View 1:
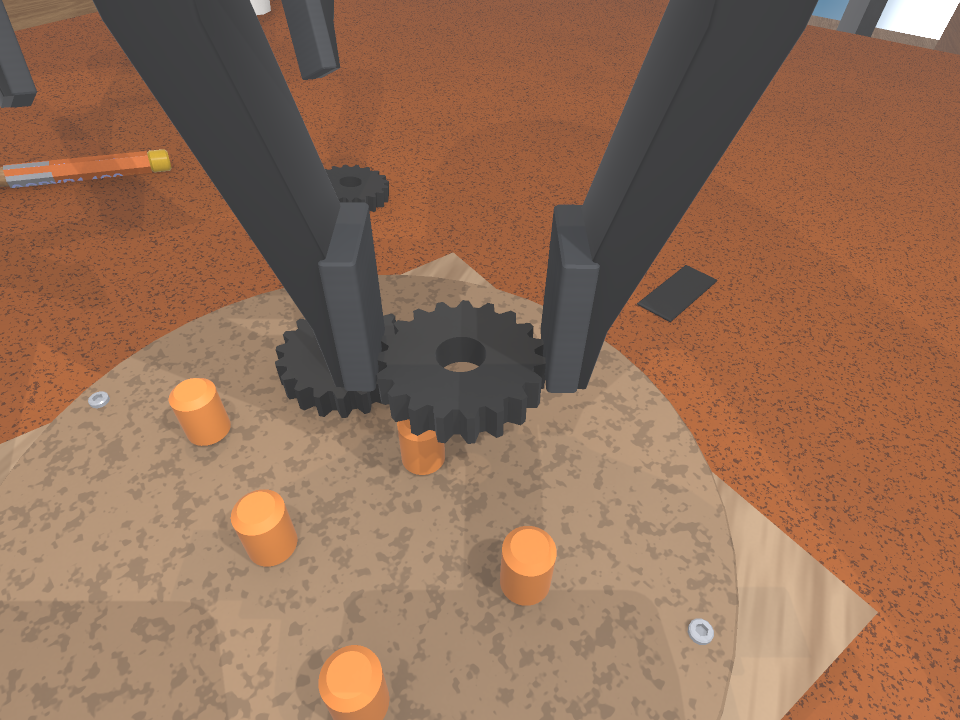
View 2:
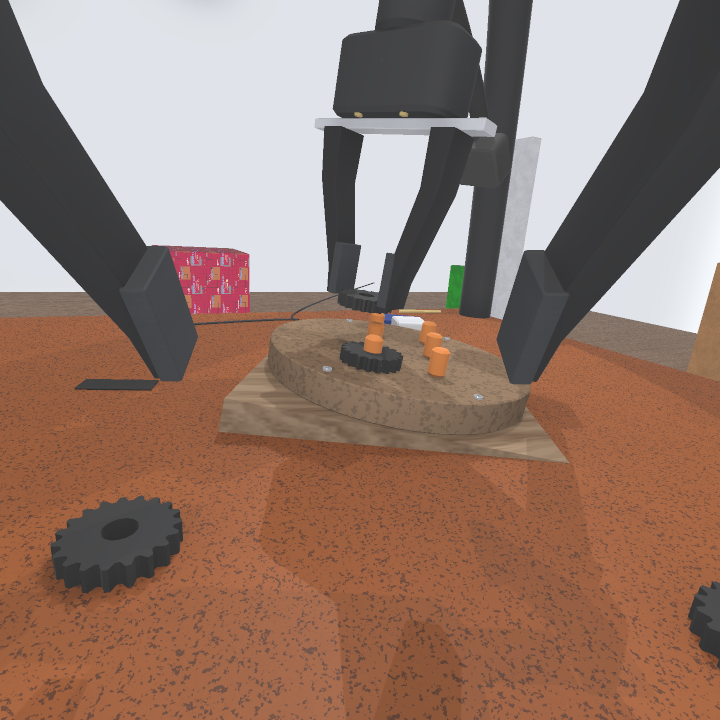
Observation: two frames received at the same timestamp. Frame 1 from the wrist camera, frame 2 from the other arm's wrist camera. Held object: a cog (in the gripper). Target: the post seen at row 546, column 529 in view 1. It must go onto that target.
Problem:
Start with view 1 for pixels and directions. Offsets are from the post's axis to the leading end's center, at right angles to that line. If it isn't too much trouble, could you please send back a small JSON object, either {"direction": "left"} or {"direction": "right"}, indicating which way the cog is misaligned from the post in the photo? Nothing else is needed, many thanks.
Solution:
{"direction": "left"}
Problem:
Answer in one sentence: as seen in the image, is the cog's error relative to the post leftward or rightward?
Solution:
Its error is leftward.
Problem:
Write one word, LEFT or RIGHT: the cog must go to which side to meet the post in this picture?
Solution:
RIGHT
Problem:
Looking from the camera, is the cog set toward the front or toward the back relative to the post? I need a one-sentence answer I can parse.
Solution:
It is set toward the back.
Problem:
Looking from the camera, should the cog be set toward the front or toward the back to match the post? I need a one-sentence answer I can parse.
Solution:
It should be set toward the front.
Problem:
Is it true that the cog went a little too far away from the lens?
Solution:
Yes
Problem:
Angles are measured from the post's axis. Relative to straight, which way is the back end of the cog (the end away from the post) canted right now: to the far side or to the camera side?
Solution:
Far side
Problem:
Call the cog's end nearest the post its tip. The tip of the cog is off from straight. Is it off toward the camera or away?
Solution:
toward
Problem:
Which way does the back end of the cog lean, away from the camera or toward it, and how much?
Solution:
Away from the camera, 2 degrees.
